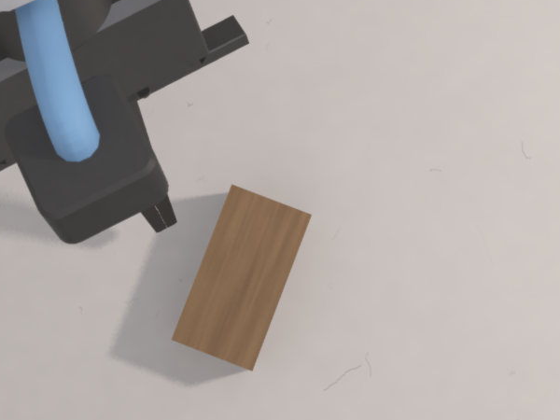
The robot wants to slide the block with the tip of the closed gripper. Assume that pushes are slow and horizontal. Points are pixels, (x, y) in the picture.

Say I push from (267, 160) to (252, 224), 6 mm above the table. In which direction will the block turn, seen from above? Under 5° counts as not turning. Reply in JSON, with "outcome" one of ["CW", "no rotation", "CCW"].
{"outcome": "no rotation"}
